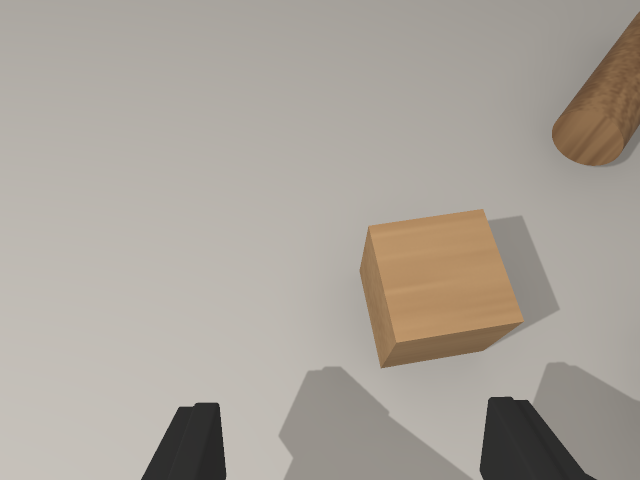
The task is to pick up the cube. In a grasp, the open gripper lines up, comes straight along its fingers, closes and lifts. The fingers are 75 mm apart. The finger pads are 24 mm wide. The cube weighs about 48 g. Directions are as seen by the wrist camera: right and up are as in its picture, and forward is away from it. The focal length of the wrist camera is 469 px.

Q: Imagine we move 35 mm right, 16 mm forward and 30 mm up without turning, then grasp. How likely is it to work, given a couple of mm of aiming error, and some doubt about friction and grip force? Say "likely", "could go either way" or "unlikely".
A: unlikely

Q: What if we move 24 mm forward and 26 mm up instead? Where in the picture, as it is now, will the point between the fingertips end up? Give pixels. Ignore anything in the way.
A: (348, 330)

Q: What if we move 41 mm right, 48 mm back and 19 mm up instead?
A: (594, 443)

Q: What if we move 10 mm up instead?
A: (353, 401)
